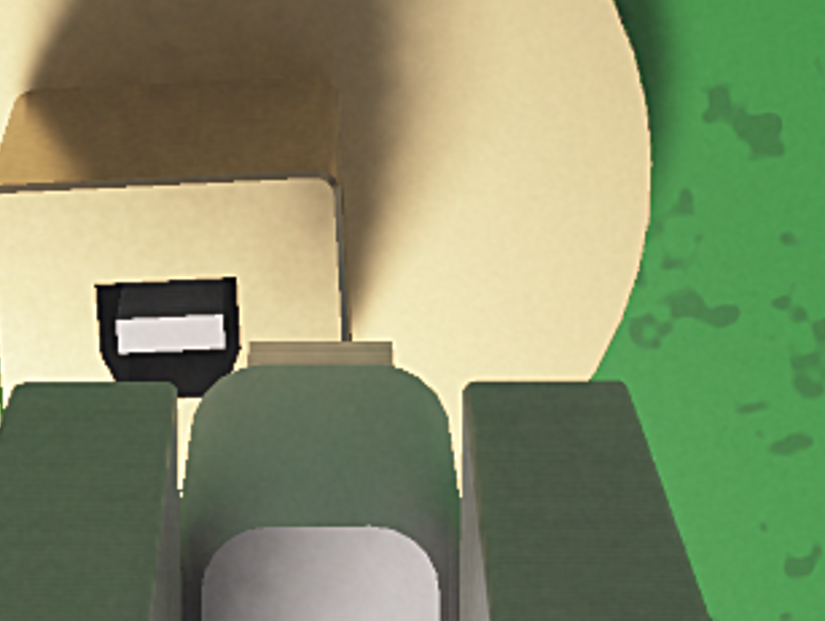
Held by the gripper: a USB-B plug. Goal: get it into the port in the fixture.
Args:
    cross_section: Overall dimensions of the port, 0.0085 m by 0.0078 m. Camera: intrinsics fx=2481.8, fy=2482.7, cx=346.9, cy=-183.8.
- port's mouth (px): (169, 340)
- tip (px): (320, 402)
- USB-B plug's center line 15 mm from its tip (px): (320, 507)
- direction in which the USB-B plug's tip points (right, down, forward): [-0.01, -0.11, 0.99]
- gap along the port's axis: 10 mm
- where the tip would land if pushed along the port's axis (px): (320, 324)
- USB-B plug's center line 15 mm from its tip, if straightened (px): (320, 545)
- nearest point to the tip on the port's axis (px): (159, 419)
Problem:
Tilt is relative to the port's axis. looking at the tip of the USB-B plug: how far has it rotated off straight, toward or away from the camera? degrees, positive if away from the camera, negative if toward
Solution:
+8°
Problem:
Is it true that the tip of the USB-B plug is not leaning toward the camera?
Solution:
Yes
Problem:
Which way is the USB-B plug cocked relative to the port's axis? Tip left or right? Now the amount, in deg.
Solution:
1° right
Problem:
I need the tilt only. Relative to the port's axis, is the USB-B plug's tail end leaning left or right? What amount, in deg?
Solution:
1° left
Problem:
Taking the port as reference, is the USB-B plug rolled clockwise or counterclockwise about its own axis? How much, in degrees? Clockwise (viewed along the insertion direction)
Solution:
3° clockwise
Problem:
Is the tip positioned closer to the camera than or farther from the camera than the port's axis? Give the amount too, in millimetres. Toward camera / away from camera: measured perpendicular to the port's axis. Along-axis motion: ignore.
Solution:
2 mm closer
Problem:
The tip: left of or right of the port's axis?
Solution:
right
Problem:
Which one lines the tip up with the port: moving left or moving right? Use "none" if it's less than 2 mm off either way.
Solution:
left
